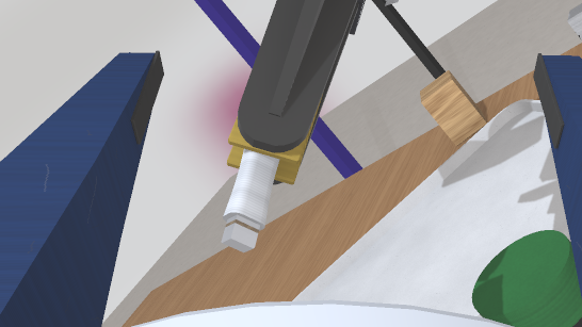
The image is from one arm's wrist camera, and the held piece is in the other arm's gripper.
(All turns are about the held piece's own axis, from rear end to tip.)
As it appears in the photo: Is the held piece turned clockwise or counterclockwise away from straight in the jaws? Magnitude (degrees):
29 degrees clockwise
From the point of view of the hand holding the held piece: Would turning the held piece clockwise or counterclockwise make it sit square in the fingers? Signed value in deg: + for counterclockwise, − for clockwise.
-29
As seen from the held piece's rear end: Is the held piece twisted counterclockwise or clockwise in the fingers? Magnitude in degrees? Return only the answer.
29 degrees counterclockwise
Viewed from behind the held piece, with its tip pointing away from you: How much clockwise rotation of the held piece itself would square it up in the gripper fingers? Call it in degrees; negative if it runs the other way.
29
